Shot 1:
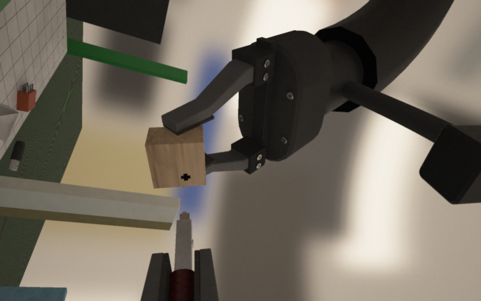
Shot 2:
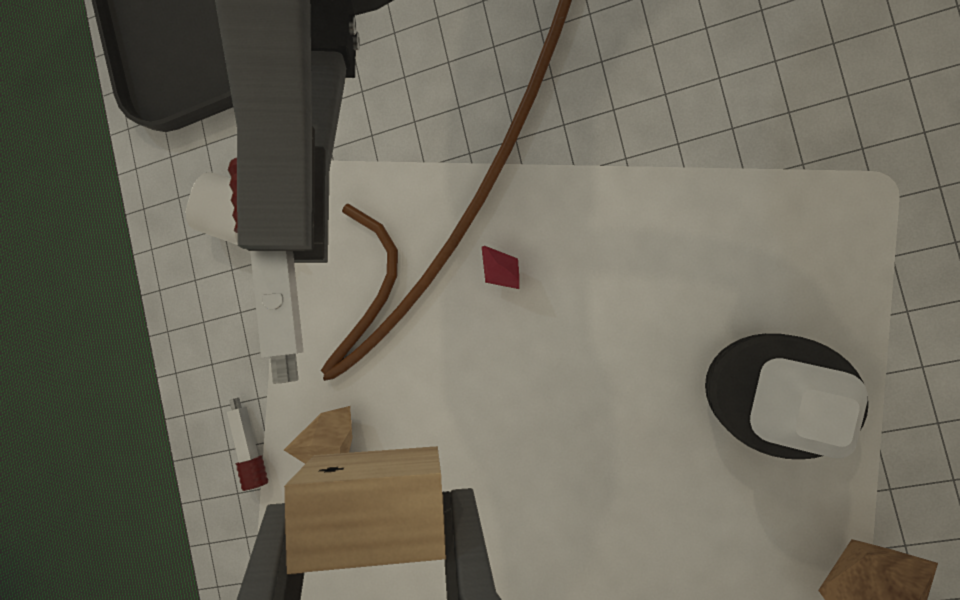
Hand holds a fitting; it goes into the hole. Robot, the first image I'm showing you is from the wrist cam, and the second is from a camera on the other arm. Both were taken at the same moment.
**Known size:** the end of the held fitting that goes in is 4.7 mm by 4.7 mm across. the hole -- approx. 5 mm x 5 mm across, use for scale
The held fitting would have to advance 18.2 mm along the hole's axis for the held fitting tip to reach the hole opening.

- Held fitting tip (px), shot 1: (184, 214)
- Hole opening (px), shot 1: (185, 177)
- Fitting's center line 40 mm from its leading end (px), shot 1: (182, 296)
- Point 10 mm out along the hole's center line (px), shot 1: (185, 190)
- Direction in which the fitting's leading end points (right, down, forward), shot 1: [-0.12, -0.65, 0.75]
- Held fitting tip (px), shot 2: (285, 382)
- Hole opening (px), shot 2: (331, 469)
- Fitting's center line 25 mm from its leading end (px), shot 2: (273, 262)
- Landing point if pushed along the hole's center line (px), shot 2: (288, 472)
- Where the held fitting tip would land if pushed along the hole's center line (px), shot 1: (185, 188)
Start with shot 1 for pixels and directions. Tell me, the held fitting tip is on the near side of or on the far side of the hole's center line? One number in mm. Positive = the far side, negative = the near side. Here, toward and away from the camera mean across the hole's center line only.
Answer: 9
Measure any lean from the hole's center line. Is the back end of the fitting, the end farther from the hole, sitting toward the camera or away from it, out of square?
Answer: Away from it
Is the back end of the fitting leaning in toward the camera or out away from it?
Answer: away
